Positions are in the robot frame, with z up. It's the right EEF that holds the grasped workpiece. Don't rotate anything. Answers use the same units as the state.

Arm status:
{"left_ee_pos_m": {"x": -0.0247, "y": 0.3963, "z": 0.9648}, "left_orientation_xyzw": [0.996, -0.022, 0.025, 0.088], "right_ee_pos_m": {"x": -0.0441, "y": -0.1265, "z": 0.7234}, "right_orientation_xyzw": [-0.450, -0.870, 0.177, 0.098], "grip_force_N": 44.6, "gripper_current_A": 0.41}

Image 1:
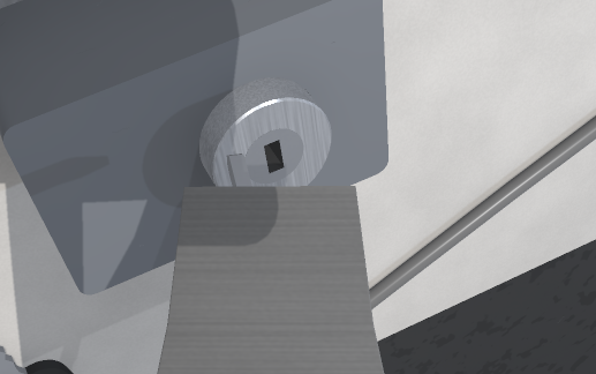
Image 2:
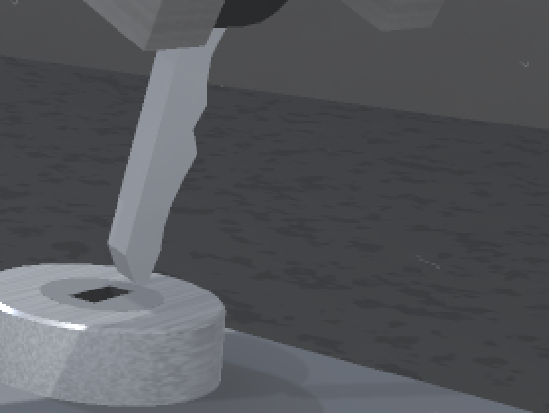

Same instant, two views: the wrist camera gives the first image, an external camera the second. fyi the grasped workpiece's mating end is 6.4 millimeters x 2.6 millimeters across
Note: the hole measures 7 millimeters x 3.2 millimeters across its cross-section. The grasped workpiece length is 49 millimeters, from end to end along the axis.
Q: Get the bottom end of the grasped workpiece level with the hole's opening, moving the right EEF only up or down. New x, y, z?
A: {"x": -0.0441, "y": -0.1265, "z": 0.7182}
